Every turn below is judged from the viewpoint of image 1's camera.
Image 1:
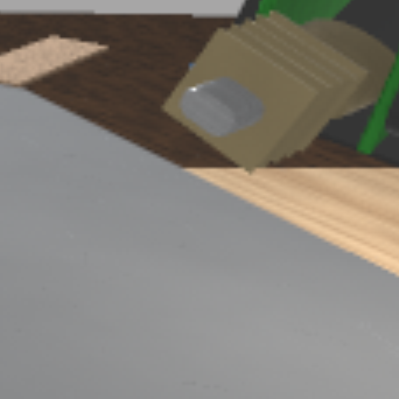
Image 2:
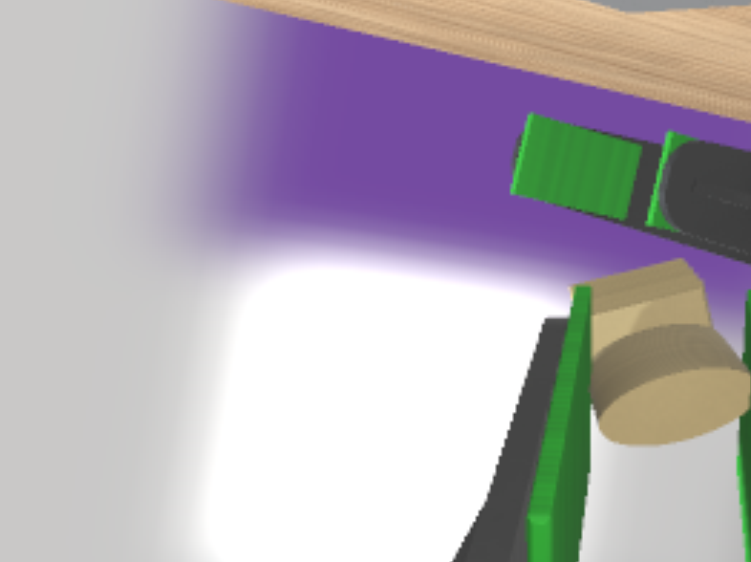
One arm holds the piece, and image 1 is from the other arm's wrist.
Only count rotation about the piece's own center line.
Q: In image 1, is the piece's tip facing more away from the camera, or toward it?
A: toward
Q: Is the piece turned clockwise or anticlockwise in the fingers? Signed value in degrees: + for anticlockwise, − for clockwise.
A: -14
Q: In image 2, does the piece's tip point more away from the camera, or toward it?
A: away
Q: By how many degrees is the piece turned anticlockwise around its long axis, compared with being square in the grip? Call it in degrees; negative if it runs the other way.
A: -14
